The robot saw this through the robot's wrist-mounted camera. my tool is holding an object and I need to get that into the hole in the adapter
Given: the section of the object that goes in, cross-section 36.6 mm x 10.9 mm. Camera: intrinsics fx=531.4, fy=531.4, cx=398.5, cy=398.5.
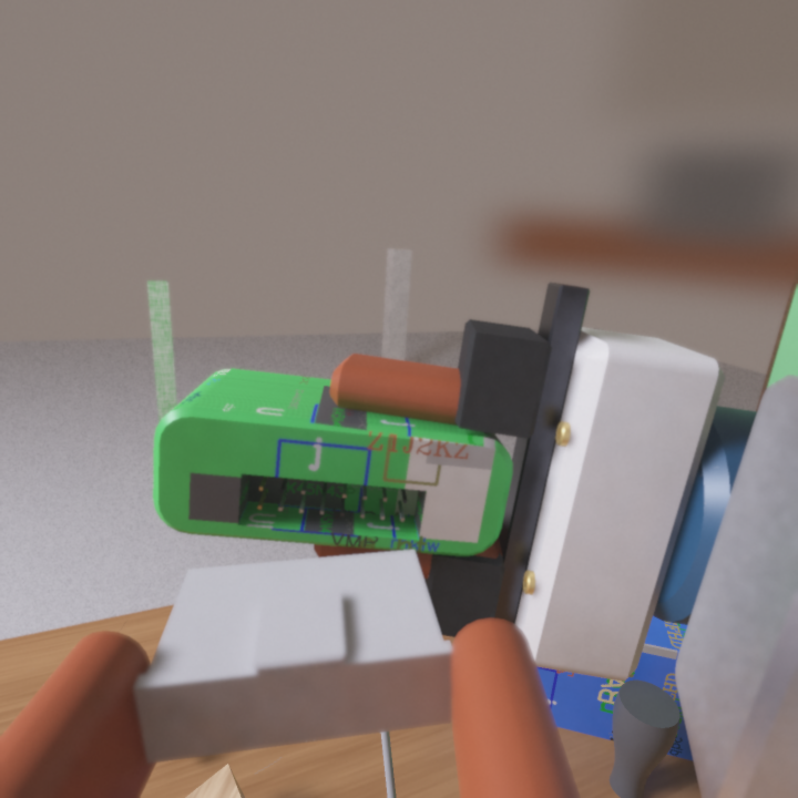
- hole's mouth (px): (332, 507)
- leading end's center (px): (306, 586)
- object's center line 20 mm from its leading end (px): (303, 679)
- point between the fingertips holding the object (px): (306, 683)
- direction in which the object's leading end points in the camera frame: [-0.15, -0.28, 0.95]
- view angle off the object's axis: 35 deg
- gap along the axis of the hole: 20 mm
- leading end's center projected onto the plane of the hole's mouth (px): (315, 526)
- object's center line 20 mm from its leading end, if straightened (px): (292, 679)
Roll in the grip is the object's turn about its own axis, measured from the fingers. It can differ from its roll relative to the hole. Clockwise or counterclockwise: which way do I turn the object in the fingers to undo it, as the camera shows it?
counterclockwise
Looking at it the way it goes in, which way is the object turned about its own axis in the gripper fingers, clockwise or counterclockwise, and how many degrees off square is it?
2° clockwise
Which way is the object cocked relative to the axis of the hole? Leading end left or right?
left
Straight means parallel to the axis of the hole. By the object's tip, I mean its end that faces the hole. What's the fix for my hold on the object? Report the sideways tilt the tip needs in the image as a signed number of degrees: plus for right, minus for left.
4°
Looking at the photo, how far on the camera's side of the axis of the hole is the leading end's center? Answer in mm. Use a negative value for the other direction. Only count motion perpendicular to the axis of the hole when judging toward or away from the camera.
-5
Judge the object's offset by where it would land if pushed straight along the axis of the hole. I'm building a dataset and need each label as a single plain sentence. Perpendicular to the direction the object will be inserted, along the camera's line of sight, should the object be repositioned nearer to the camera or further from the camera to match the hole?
It should be repositioned nearer to the camera.
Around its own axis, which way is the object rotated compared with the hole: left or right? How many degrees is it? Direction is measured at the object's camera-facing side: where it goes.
left, 8 deg
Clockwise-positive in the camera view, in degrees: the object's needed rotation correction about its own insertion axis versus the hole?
8°
